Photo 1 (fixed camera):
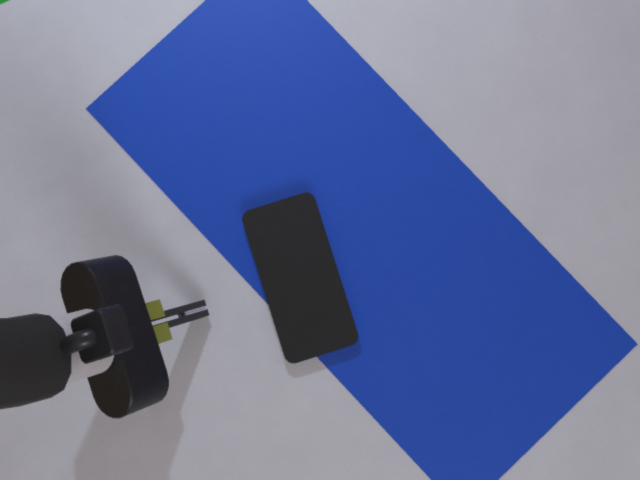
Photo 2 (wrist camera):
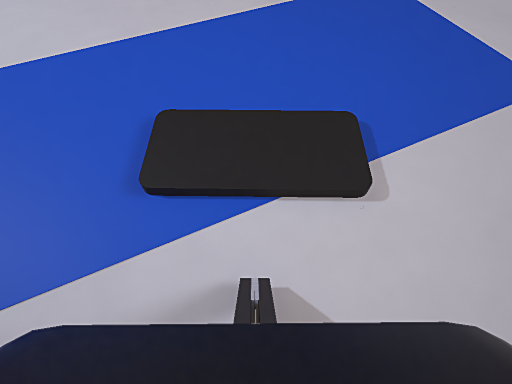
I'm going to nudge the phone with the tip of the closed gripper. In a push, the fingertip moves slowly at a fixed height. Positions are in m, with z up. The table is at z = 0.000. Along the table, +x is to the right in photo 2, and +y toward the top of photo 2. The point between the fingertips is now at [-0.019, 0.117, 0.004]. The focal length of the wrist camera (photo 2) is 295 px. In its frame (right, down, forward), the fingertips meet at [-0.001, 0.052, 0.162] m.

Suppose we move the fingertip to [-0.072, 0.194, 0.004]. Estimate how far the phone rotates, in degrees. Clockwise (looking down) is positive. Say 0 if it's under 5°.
13

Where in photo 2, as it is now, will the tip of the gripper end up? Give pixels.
[177, 173]
